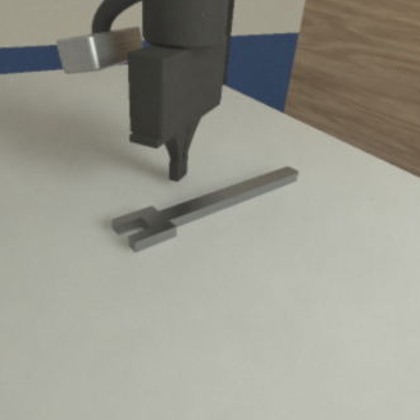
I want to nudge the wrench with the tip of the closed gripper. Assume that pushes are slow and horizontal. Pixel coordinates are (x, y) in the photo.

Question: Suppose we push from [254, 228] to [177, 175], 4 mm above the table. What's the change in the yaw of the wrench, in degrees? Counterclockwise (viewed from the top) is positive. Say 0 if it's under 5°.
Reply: 27
